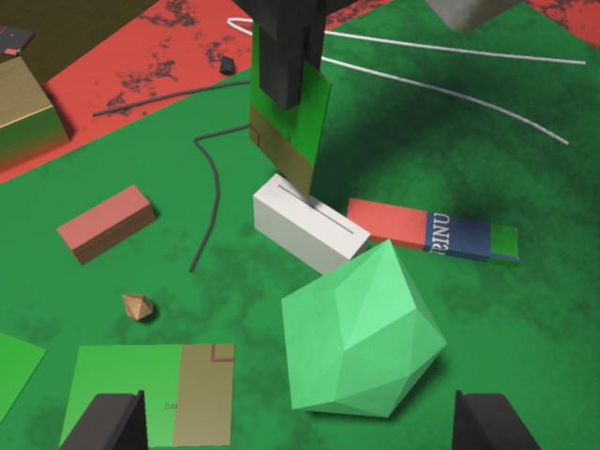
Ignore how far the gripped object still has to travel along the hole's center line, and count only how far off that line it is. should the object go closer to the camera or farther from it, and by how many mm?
closer to the camera, 14.4 mm
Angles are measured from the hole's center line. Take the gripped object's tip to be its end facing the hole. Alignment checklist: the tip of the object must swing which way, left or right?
right
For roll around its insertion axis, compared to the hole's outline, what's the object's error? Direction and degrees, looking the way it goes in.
Clockwise 13.3°
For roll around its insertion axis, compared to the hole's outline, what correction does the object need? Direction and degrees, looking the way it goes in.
Counterclockwise 13.3°
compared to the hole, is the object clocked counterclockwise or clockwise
clockwise
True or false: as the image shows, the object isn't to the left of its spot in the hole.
False
